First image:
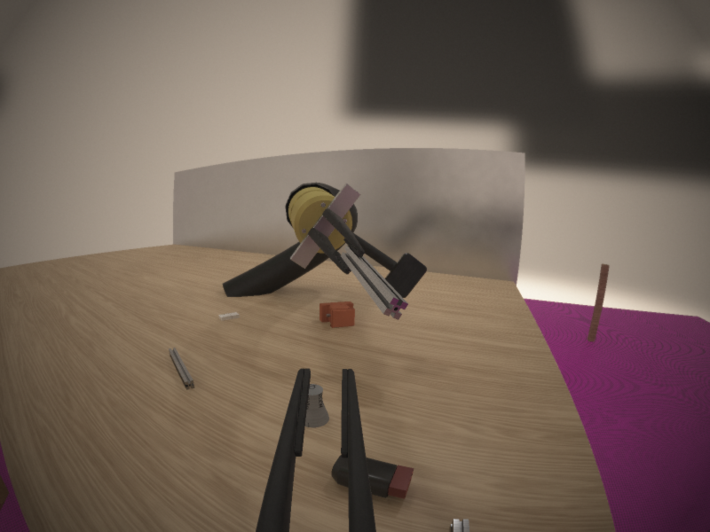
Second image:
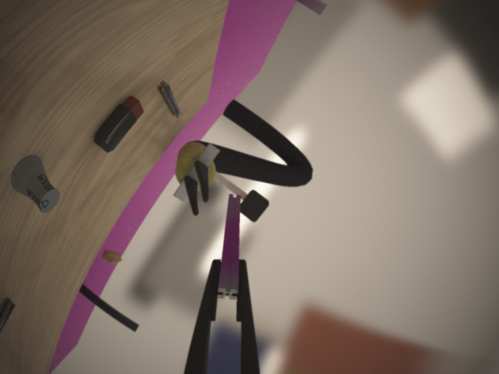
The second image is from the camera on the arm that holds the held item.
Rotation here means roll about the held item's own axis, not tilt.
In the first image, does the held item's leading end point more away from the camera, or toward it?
Toward

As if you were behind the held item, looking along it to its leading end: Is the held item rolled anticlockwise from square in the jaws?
No
